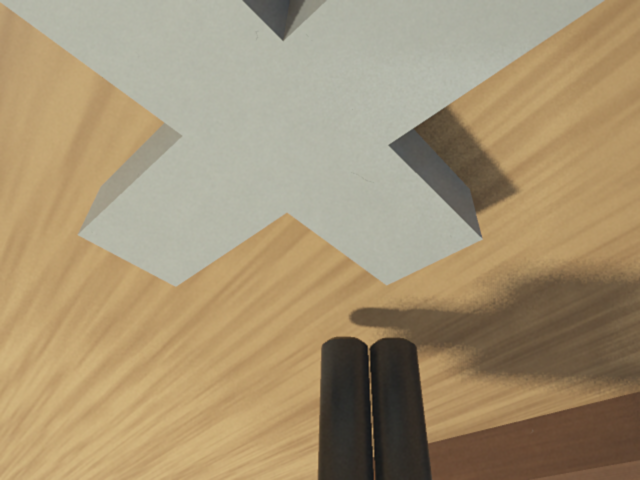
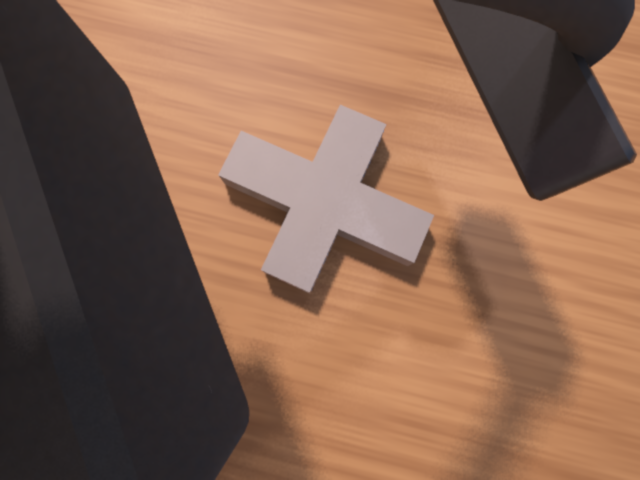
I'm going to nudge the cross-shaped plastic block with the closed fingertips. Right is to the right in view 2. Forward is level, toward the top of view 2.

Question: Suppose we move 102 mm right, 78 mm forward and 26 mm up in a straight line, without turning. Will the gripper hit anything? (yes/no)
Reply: no
